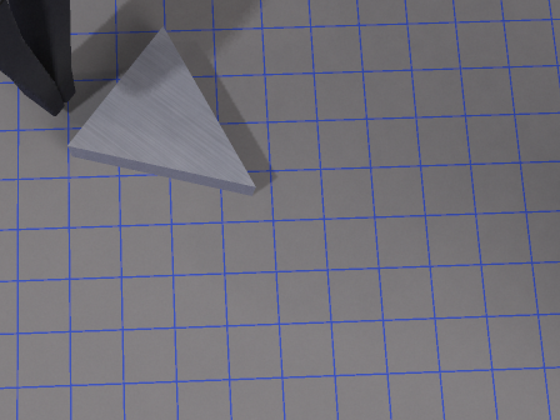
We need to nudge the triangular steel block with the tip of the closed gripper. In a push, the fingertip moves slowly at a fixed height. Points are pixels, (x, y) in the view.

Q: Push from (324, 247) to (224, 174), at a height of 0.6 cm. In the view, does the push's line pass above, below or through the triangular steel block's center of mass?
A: Through it

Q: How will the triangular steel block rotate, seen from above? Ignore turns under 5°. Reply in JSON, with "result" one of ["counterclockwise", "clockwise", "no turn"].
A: {"result": "no turn"}
